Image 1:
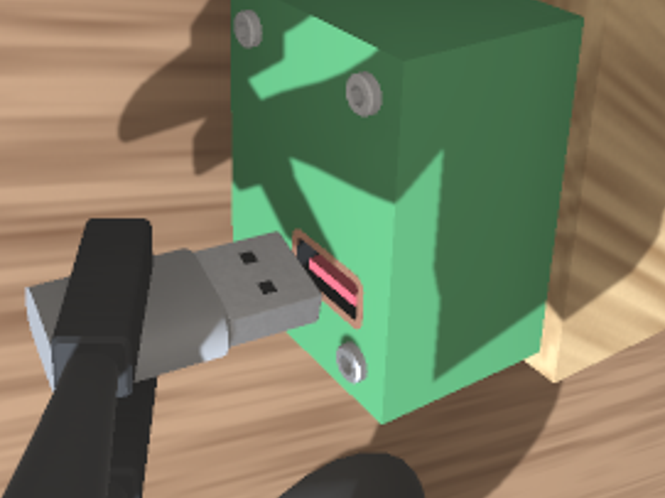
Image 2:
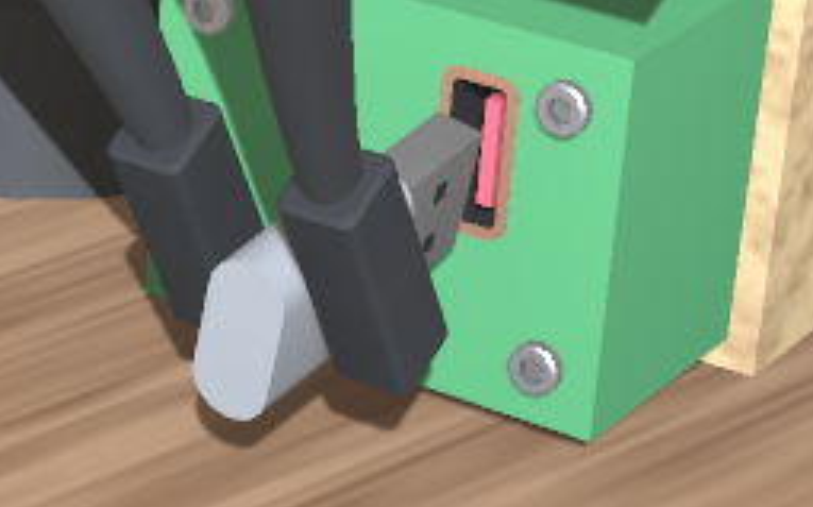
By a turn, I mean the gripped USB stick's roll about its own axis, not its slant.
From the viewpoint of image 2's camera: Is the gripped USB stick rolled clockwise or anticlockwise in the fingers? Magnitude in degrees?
11 degrees clockwise
